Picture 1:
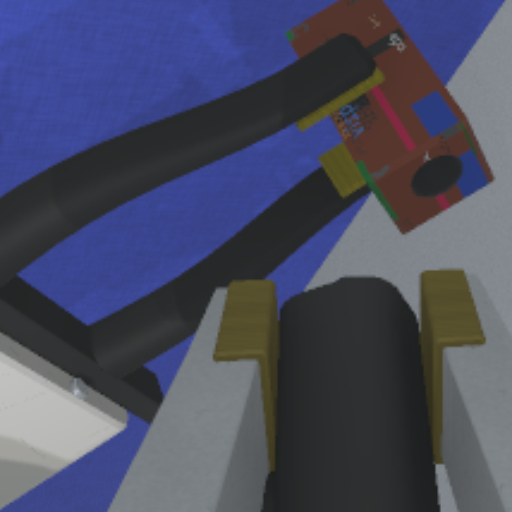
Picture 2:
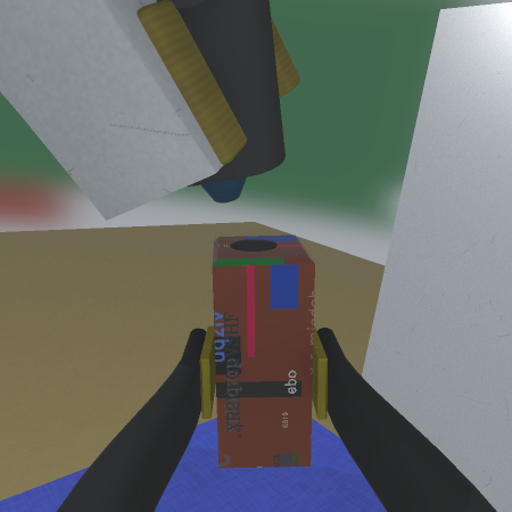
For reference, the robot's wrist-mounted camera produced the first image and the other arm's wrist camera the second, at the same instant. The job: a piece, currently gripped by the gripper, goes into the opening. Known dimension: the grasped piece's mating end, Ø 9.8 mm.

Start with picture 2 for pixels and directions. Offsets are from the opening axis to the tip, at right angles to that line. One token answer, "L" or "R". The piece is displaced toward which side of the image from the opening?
L
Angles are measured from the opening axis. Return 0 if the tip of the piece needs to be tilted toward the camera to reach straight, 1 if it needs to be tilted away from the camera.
0
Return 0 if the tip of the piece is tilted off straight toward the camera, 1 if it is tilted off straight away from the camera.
1
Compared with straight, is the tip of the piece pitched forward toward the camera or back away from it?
The tip is pitched back away from the camera.
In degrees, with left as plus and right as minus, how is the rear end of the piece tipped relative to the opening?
+7°
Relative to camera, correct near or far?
Far
